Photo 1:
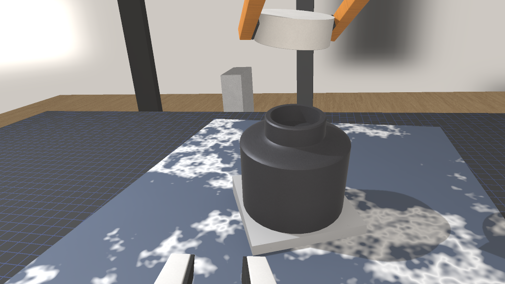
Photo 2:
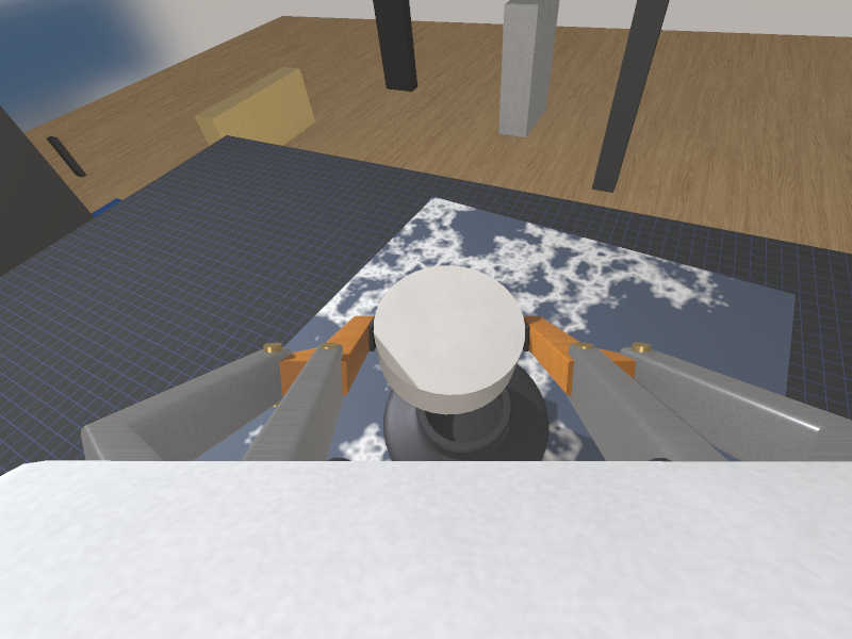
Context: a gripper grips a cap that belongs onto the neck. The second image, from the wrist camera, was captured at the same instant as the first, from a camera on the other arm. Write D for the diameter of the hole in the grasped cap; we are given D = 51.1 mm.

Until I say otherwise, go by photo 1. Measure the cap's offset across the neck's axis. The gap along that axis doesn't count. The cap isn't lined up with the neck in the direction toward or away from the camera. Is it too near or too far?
Too near
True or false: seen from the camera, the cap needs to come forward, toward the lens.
False
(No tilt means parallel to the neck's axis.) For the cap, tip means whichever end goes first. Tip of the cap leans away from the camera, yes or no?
No
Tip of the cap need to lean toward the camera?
No
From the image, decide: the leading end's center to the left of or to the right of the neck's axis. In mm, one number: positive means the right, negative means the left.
-4.8
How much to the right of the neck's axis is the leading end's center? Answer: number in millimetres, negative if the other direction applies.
-4.8
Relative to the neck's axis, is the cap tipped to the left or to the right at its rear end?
Right
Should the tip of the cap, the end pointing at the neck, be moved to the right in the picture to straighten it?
Yes
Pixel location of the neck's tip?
(295, 115)
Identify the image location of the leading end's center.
(291, 41)
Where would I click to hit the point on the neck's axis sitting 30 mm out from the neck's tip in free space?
(296, 79)
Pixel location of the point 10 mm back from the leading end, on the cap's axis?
(293, 27)
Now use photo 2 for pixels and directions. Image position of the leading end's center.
(447, 348)
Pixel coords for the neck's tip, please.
(463, 403)
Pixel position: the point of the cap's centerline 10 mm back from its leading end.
(448, 336)
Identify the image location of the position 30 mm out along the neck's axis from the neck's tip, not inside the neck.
(461, 378)
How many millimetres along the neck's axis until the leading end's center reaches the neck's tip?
58.2 mm
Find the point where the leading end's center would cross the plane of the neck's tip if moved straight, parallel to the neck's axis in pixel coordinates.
(453, 402)
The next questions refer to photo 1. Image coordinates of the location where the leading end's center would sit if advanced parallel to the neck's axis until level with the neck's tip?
(289, 115)
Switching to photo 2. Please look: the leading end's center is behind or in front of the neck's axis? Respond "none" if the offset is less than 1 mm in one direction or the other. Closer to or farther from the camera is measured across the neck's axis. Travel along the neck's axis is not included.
none
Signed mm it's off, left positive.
5.0 mm
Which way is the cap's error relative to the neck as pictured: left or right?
Left
